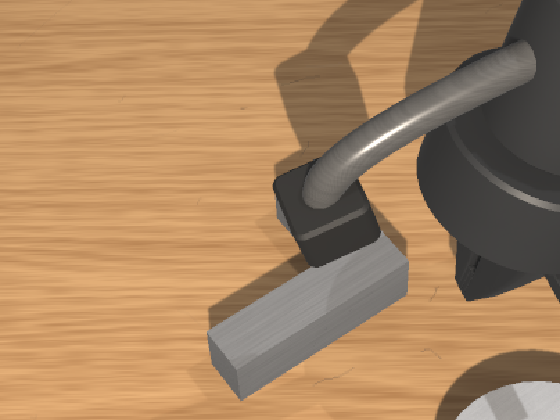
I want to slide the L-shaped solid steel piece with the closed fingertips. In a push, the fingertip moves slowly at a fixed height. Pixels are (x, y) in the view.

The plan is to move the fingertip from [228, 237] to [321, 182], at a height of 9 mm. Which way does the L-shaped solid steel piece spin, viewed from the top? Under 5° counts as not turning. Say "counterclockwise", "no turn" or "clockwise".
clockwise
